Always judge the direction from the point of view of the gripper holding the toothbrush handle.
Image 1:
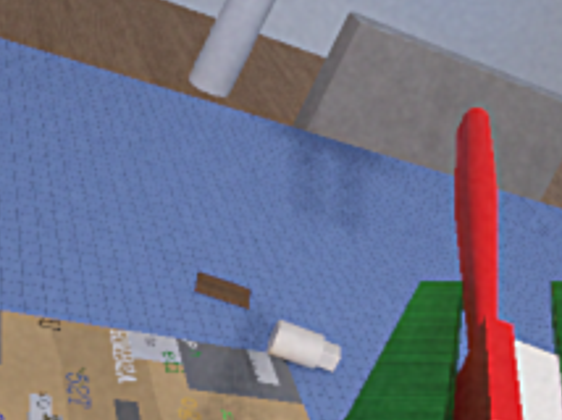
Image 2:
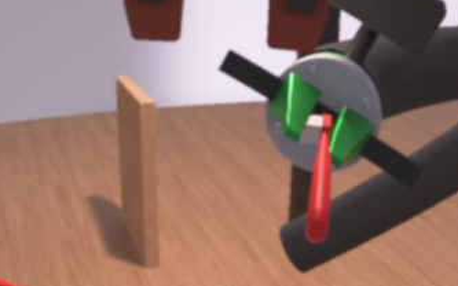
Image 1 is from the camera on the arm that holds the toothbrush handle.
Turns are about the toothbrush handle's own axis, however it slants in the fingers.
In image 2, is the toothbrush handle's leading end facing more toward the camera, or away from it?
toward

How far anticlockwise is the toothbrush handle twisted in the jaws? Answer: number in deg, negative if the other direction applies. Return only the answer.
-23.8

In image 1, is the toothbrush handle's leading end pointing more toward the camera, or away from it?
away

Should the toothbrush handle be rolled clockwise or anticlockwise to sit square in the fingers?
anticlockwise
